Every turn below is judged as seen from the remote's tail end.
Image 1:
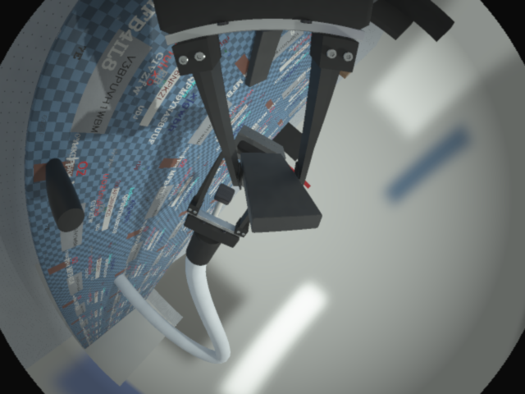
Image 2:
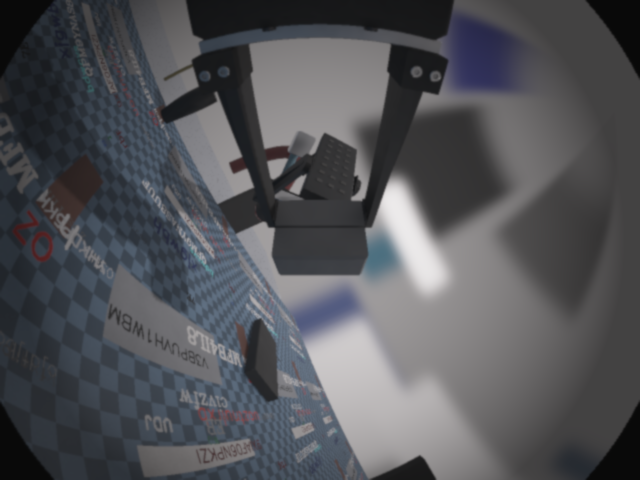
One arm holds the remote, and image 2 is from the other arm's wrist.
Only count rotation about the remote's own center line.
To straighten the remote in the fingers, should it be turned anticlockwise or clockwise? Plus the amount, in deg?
7° anticlockwise
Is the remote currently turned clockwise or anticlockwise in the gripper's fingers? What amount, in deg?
7° clockwise
